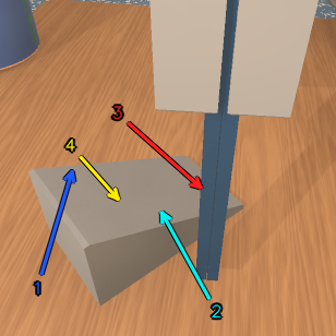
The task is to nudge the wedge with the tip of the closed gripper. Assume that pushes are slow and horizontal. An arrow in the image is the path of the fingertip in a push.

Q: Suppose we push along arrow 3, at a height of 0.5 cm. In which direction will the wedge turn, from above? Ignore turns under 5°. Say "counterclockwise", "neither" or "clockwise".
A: clockwise
